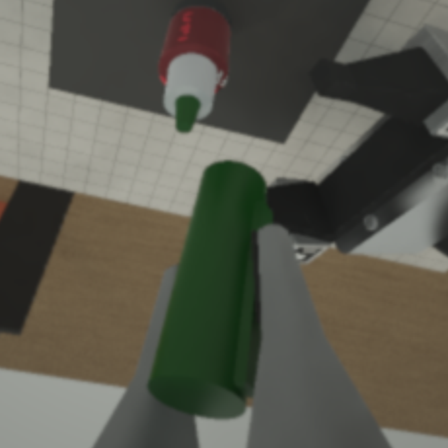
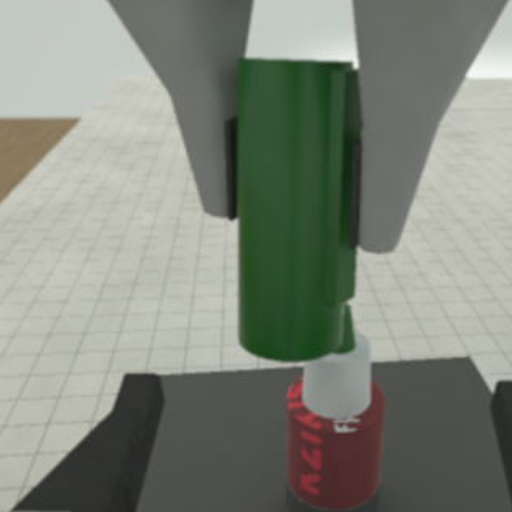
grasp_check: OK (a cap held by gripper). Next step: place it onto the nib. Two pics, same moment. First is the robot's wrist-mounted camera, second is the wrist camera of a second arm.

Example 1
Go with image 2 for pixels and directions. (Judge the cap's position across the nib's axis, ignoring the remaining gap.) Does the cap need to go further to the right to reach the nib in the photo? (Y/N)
Y
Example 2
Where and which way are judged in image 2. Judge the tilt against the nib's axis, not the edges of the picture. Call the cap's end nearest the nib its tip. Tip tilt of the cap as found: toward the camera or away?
As found, the tip is tilted 8° toward the camera.
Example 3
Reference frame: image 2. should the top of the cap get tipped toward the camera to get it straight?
yes
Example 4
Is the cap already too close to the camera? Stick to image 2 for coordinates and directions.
Yes
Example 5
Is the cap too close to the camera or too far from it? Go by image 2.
Too close
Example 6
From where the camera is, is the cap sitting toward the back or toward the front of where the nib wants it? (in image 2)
front
